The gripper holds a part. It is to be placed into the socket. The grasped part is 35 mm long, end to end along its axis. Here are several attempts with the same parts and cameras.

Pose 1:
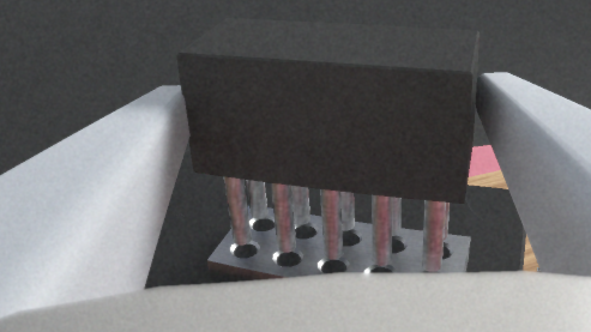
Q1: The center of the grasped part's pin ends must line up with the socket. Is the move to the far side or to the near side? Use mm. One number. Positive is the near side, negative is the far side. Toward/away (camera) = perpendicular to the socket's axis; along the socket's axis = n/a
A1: 0
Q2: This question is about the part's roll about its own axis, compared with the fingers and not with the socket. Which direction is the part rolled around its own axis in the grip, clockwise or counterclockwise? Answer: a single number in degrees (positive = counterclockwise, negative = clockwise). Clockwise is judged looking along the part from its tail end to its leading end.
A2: -16
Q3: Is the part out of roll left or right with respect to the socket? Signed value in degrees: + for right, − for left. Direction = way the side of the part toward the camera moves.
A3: 3
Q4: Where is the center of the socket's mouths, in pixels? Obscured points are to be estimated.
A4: [340, 251]

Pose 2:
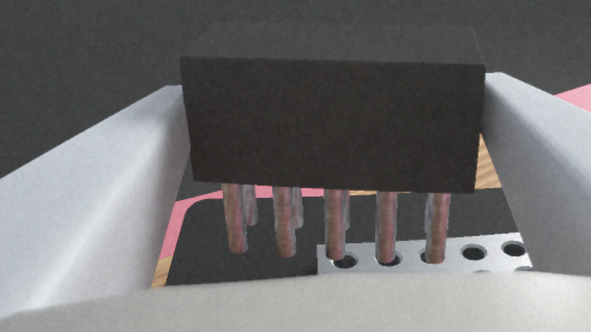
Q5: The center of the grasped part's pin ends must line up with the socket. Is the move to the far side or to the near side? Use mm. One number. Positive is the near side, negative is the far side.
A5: -4
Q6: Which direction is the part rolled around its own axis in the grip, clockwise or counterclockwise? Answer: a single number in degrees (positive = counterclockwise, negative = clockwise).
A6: -7
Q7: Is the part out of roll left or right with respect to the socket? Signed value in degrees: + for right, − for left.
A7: -8
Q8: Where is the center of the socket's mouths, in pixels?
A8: [435, 268]

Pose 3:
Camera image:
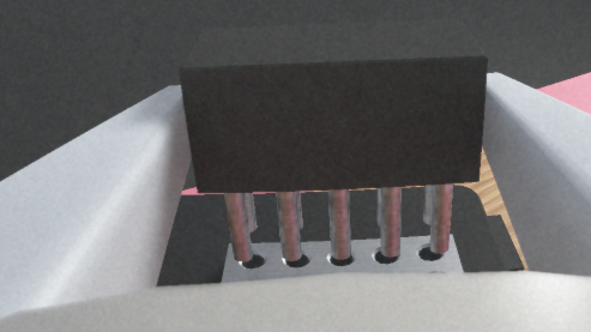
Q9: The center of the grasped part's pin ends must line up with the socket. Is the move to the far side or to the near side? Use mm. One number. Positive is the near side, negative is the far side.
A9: 0
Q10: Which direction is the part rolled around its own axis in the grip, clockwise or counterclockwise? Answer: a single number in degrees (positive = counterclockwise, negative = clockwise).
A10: 0
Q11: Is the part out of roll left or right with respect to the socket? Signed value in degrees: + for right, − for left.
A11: 0
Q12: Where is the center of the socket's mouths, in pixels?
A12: [342, 271]

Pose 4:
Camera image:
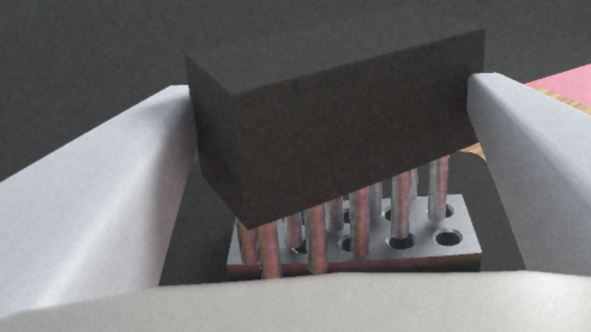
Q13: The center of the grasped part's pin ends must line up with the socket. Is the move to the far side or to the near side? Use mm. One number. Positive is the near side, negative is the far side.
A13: -4
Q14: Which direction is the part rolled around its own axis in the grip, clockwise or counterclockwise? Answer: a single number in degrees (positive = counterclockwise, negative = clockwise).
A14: 31
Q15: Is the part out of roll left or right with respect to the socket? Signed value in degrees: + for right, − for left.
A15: 31
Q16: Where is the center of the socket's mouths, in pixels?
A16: [352, 228]

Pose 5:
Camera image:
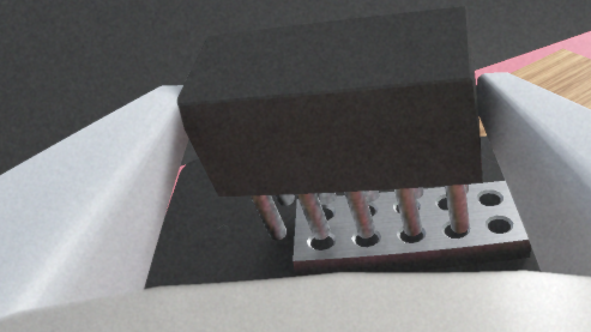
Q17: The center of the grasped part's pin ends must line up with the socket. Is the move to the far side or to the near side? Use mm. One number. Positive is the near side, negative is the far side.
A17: -3
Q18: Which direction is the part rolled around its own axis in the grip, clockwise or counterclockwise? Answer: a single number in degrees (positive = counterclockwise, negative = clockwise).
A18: -9
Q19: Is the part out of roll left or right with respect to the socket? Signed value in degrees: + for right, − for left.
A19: -10
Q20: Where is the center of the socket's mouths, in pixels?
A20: [409, 219]

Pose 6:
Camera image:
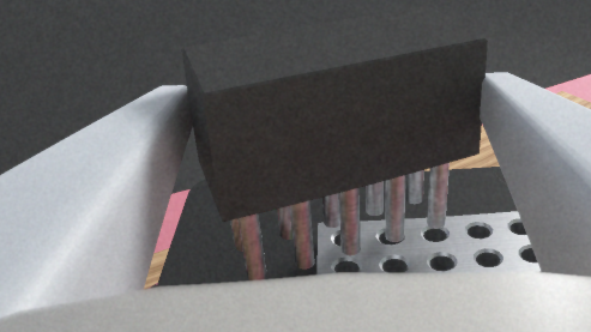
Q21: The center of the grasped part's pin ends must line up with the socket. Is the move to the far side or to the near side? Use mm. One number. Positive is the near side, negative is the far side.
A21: -1
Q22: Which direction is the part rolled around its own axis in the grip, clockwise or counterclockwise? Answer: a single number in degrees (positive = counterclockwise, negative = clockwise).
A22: 21
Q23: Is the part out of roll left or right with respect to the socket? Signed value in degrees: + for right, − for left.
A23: 21
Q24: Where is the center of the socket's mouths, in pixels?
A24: [438, 246]

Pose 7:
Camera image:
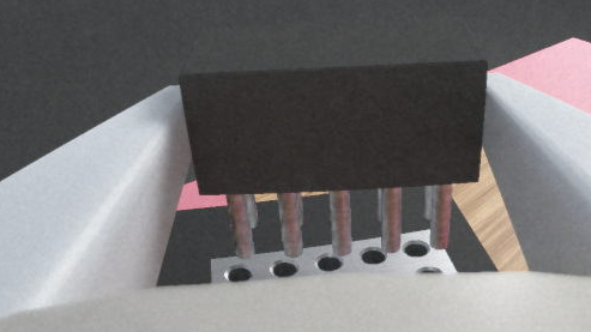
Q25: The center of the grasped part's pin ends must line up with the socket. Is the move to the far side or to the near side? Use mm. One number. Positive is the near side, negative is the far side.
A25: 3
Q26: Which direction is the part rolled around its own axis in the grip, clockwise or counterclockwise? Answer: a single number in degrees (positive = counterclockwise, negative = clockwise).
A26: 0
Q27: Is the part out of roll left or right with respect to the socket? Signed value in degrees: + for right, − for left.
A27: -9
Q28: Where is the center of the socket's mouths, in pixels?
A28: [333, 276]

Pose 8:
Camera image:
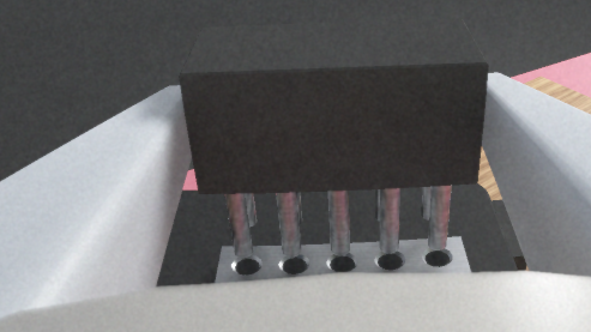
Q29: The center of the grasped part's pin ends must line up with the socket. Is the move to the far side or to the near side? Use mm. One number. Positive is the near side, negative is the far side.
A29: 8
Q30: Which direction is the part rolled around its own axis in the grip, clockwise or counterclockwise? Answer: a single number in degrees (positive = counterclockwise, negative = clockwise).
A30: 0
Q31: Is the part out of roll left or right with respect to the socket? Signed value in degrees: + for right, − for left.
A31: 0
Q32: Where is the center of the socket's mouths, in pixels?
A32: [343, 278]
